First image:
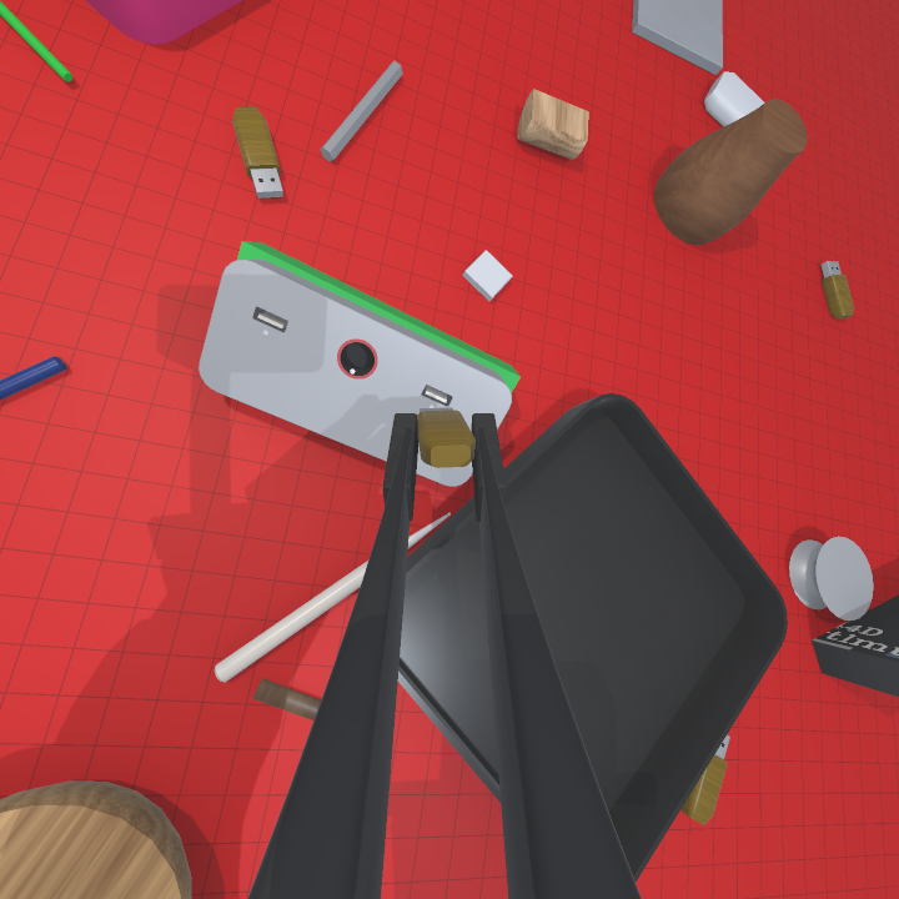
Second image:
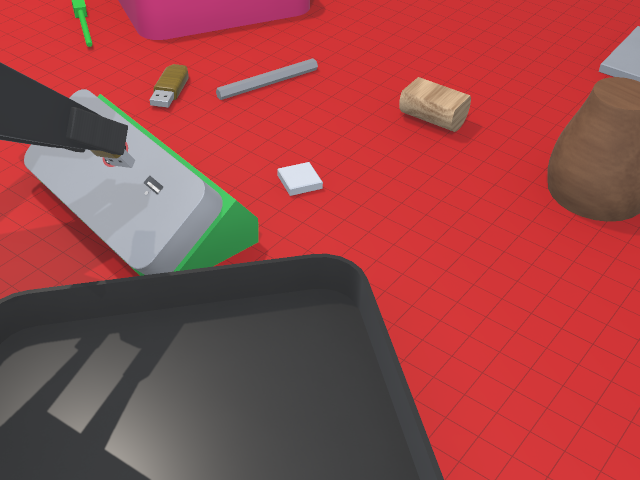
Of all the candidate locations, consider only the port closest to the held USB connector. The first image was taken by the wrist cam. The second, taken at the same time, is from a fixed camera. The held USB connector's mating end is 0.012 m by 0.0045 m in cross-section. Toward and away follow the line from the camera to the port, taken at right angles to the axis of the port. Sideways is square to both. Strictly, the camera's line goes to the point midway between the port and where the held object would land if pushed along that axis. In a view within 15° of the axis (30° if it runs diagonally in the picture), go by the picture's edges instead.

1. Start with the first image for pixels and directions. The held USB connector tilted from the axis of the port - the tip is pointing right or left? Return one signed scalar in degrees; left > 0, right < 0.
4
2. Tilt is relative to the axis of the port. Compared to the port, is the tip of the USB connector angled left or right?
Left.
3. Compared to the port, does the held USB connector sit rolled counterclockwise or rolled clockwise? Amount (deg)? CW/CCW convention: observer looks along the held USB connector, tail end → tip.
26° counterclockwise
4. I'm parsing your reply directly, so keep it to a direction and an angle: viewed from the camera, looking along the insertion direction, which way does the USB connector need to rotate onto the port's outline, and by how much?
clockwise 26°
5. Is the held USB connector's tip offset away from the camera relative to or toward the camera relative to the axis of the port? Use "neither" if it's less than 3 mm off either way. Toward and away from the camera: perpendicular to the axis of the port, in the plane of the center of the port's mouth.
neither
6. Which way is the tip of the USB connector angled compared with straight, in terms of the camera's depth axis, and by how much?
Away from the camera, 4°
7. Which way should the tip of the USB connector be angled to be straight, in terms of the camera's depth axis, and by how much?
Toward the camera, 4°
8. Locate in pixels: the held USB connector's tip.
[436, 413]
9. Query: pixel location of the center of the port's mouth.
[437, 395]
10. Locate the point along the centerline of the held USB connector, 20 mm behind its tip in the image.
[441, 430]
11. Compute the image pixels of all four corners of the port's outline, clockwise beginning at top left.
[426, 384], [453, 396], [448, 407], [421, 394]
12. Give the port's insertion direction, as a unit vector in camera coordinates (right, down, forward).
[-0.04, -0.40, 0.92]
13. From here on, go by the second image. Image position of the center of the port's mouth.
[153, 184]
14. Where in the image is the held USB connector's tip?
[123, 162]
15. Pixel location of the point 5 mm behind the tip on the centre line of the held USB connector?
[118, 157]
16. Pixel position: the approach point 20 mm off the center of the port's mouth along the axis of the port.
[129, 167]
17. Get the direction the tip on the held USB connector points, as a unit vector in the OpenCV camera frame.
[0.33, 0.43, 0.84]
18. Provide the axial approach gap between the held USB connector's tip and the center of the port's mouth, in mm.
23.7
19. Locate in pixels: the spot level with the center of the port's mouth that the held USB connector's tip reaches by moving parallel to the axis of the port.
[152, 184]
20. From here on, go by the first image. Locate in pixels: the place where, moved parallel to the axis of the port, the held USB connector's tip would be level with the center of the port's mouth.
[435, 394]
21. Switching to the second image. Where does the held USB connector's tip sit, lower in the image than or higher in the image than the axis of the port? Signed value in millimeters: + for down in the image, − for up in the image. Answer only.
0.0
